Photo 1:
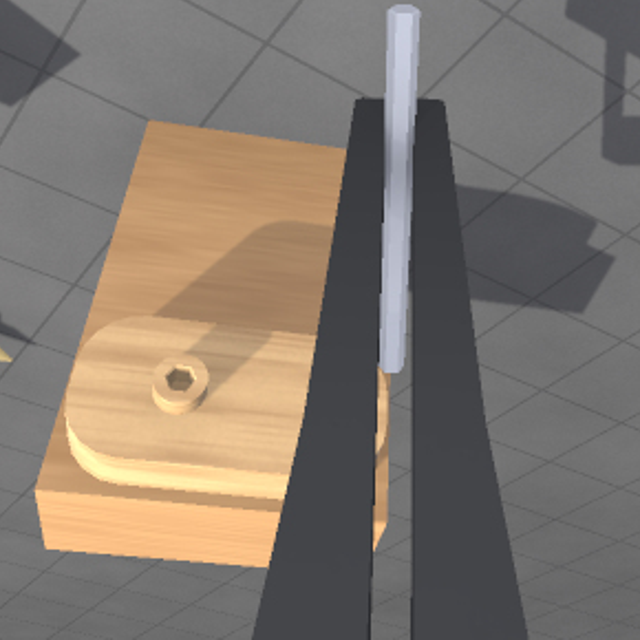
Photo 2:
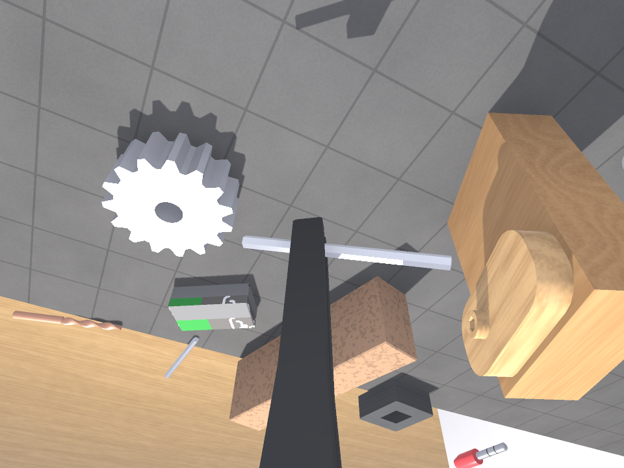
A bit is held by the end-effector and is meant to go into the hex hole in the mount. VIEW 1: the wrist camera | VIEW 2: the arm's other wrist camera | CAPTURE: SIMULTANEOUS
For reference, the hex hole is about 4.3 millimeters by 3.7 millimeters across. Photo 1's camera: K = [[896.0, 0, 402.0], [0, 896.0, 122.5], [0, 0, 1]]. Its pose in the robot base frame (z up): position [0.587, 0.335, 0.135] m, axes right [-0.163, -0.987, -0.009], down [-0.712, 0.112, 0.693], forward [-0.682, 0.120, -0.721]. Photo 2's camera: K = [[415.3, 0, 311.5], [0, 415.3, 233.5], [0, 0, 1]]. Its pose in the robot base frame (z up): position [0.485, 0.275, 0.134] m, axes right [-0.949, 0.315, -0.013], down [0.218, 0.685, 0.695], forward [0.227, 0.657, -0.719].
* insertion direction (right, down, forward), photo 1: [-0.20, 0.71, 0.68]
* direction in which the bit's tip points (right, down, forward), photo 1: [-0.03, 0.87, 0.50]
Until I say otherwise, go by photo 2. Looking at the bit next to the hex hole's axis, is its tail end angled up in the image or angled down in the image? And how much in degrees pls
5° up
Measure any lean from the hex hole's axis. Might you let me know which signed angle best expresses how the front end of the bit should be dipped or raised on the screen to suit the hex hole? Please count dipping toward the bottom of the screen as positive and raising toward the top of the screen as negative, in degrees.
-5°
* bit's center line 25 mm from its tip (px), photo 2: (348, 252)
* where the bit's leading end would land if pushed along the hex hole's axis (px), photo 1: (372, 417)
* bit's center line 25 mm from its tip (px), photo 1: (396, 221)
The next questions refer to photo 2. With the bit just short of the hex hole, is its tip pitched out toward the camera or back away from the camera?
Out toward the camera
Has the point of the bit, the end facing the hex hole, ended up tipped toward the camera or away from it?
Toward the camera
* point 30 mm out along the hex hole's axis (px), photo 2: (369, 320)
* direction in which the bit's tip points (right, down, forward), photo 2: [0.96, 0.09, -0.27]
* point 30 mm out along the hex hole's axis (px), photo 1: (188, 257)
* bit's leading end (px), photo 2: (451, 263)
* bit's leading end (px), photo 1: (391, 366)
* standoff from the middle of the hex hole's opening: 15 mm
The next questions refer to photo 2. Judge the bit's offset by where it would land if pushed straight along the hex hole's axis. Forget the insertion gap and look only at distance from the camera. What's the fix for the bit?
Move it away from the camera.
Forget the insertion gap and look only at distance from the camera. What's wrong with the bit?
Too close to the camera.
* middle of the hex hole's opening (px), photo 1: (180, 378)
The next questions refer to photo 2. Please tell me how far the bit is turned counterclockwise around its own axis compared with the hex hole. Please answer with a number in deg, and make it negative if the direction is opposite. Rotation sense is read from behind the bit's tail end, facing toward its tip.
0
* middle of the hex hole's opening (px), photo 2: (471, 324)
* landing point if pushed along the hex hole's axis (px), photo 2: (513, 265)
